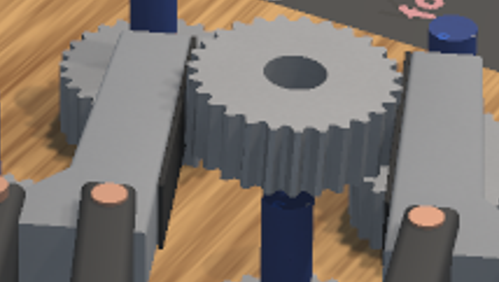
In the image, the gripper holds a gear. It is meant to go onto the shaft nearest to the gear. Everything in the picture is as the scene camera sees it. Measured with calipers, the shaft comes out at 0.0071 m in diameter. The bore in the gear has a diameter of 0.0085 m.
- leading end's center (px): (289, 137)
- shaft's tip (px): (288, 194)
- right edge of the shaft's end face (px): (314, 195)
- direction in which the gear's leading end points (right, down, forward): [-0.10, 0.83, 0.55]
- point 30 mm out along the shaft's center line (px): (293, 5)
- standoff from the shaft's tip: 11.5 mm
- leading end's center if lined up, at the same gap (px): (290, 123)
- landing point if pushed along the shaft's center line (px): (287, 208)
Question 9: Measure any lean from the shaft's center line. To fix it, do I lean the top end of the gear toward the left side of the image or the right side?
Left side
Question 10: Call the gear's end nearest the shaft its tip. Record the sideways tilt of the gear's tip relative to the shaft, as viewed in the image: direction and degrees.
Left, 3°
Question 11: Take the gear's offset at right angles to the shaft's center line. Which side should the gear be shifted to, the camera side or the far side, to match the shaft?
The far side, 3.3 mm.
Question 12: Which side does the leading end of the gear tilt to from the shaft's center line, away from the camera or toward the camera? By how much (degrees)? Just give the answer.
0°
